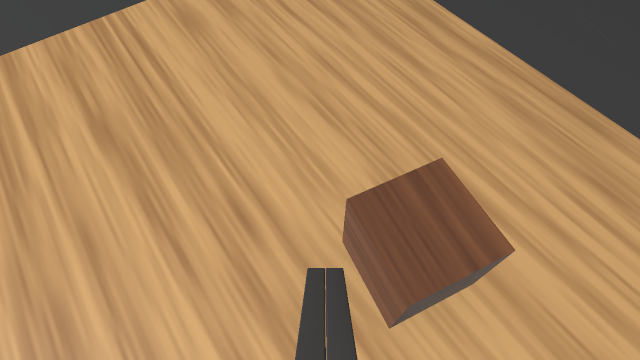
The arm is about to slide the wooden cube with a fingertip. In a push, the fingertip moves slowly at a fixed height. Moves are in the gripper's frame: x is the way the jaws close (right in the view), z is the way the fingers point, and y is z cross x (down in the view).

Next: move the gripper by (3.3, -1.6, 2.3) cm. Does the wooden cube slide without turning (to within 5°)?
No
